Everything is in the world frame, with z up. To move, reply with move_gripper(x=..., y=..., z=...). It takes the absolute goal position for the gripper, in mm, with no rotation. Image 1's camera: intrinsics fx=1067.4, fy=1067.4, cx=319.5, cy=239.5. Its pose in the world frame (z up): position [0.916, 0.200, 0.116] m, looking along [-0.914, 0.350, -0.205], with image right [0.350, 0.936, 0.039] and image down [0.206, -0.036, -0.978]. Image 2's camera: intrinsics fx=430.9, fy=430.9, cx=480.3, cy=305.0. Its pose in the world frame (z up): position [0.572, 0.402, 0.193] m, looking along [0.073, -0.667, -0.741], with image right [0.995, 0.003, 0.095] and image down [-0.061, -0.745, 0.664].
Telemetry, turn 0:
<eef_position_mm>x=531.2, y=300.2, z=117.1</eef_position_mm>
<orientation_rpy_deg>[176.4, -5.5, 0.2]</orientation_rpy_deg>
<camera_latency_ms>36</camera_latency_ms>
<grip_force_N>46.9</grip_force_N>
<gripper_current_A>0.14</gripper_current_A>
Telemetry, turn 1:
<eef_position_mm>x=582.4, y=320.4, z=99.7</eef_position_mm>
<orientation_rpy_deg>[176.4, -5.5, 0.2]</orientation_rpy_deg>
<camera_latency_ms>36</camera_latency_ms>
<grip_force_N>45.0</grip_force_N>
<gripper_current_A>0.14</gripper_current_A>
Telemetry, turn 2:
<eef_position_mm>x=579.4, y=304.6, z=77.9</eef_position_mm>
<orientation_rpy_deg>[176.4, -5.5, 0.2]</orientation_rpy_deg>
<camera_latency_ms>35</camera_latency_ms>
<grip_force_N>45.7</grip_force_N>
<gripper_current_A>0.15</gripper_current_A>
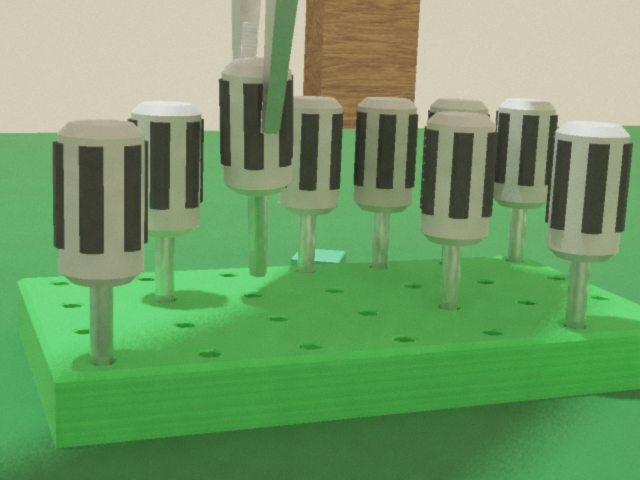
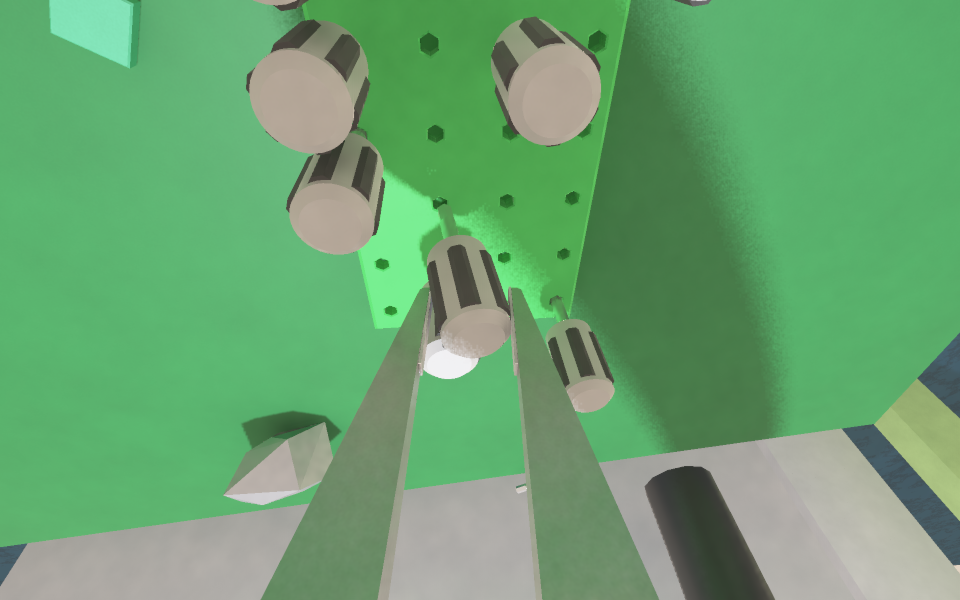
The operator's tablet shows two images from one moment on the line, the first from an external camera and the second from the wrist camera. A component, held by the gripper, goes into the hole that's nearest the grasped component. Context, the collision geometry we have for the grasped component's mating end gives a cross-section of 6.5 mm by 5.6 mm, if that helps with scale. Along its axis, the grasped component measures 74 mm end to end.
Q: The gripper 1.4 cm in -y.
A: move_gripper(x=579.4, y=290.6, z=77.9)
